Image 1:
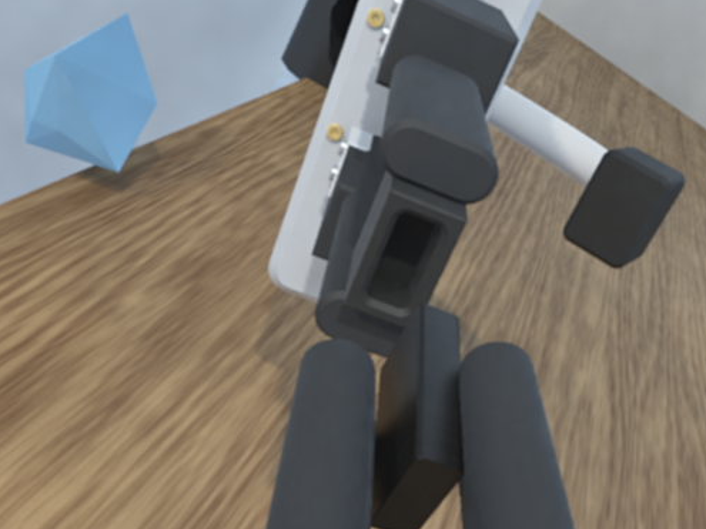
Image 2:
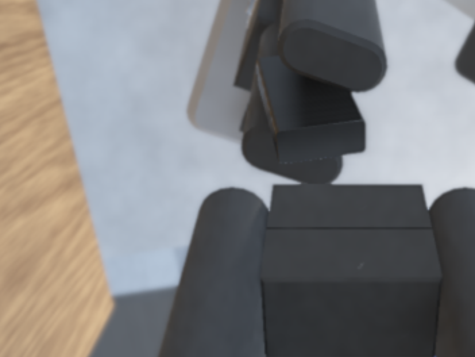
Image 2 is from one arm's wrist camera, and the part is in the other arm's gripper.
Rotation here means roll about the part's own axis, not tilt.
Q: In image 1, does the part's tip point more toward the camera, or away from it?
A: away
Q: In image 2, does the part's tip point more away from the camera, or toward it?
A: toward
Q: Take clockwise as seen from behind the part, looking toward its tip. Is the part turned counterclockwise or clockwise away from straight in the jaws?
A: clockwise
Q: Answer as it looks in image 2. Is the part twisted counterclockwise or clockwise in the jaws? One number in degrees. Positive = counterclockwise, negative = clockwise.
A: +23
